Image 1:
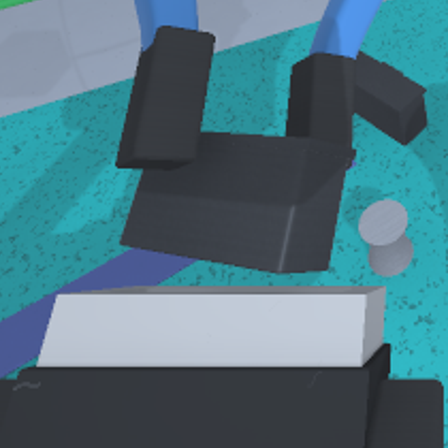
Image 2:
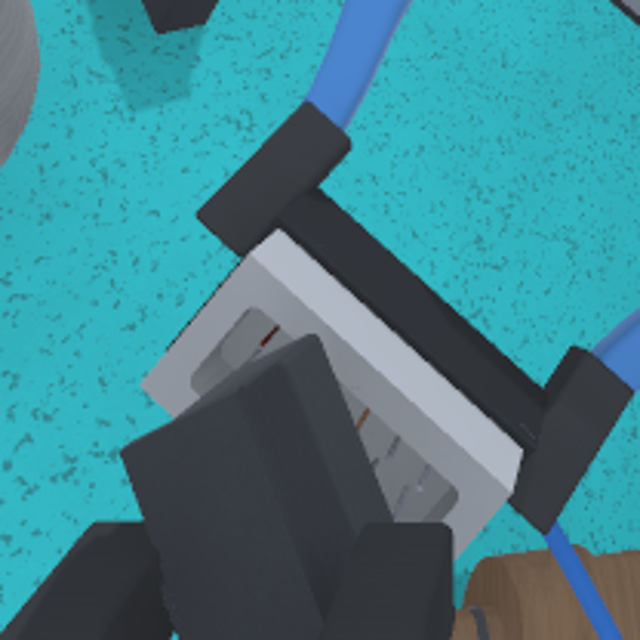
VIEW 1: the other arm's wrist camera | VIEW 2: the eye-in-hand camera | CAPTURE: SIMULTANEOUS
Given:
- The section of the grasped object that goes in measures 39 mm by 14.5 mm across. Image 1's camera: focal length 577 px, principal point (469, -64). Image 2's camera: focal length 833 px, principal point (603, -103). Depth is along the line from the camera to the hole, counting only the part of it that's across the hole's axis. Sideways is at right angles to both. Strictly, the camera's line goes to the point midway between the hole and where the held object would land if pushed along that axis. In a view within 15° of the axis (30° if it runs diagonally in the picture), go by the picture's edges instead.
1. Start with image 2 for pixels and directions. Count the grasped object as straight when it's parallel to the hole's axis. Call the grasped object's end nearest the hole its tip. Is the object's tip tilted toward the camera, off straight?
No.

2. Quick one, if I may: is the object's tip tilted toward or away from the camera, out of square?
Away

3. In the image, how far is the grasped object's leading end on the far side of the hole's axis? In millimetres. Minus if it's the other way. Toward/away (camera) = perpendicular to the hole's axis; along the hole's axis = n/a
2.1

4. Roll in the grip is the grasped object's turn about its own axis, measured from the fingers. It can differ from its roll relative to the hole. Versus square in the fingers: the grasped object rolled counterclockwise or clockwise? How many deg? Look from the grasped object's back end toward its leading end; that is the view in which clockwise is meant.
26 degrees counterclockwise

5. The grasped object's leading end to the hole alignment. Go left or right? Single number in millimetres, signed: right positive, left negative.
-4.4

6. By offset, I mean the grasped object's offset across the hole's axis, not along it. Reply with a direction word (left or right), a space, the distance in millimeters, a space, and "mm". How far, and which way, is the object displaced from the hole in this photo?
right 4.4 mm

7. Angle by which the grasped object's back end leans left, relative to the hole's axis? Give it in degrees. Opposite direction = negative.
5

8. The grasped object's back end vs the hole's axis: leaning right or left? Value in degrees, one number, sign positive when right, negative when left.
-5

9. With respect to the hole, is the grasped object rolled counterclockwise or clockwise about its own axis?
Clockwise

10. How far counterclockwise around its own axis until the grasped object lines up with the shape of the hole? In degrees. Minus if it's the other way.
22
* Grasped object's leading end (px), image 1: (221, 257)
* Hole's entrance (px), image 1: (239, 289)
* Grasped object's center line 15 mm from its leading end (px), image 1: (243, 170)
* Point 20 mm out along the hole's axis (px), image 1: (258, 169)
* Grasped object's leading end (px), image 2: (327, 493)
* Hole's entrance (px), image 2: (322, 438)
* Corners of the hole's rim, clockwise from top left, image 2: (252, 301), (463, 495), (394, 577), (185, 382)
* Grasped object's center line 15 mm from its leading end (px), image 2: (271, 567)
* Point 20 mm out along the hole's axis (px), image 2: (254, 546)
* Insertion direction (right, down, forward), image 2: [0.06, 0.02, 1.00]
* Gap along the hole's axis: 5.0 mm
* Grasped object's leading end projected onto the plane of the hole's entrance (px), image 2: (341, 468)
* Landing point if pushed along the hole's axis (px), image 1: (215, 289)

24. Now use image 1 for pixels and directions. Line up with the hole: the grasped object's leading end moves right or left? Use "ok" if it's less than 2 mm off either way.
Right
